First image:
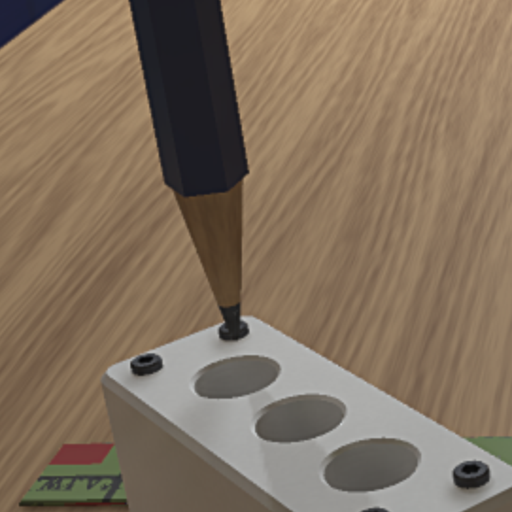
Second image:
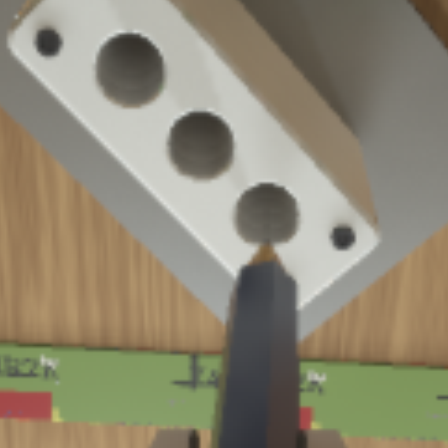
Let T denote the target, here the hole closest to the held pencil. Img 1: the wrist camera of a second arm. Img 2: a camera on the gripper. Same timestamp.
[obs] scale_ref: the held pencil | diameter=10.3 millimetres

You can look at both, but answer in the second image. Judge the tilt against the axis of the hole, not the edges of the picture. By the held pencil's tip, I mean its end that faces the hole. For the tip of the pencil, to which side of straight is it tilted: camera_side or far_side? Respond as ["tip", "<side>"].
["tip", "far_side"]
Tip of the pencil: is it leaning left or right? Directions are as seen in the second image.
Right.
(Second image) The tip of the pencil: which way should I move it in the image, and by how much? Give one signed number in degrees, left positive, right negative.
1.8°
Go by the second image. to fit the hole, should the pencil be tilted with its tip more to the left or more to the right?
left
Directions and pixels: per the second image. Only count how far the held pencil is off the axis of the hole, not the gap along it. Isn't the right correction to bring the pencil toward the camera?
Yes
